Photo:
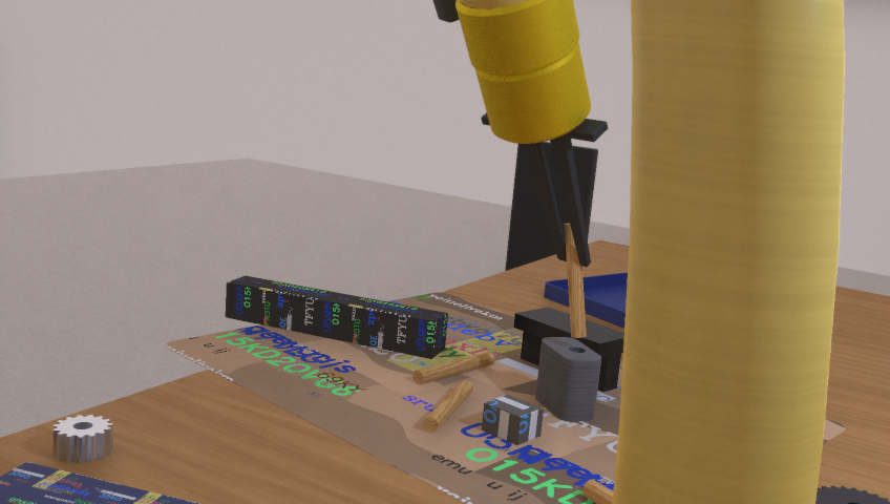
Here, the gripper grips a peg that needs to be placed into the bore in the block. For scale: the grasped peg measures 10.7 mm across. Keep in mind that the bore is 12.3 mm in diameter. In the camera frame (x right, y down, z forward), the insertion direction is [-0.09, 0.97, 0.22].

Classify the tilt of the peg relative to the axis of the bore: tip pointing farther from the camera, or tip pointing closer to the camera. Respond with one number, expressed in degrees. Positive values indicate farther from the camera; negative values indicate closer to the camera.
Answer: -6

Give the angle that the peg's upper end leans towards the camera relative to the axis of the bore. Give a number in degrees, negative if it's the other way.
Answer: -6

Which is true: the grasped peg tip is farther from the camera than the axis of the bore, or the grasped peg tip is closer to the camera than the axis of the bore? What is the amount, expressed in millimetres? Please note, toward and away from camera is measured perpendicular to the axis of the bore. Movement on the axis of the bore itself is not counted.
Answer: Hard to tell from this view: somewhere between 1.0 mm closer and 10.0 mm farther. A closer look or another angle would help.
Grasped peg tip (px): [578, 336]
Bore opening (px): [577, 349]
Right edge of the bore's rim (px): [585, 350]
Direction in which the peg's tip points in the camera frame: [0.07, 0.99, 0.08]
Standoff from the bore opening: 9.8 mm
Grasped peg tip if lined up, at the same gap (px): [578, 336]
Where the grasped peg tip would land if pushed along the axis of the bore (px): [577, 349]
